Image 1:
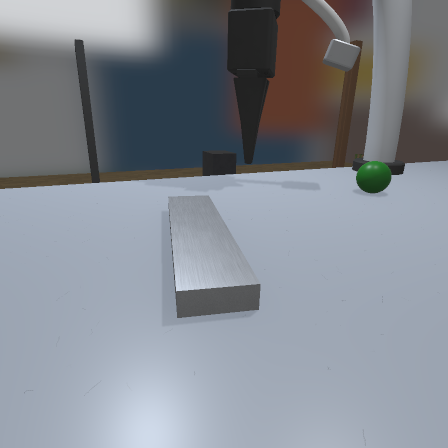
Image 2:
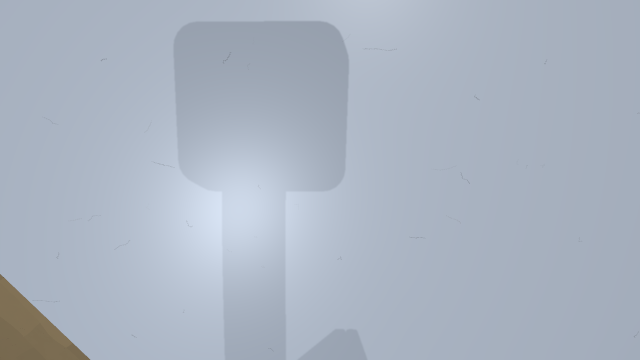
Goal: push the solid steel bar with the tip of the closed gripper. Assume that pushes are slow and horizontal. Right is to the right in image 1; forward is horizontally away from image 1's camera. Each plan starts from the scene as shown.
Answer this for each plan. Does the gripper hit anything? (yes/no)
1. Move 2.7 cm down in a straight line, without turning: no
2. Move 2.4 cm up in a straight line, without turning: no
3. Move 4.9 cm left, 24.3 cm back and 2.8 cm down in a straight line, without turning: yes
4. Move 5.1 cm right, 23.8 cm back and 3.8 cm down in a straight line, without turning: yes
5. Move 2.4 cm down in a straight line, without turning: no
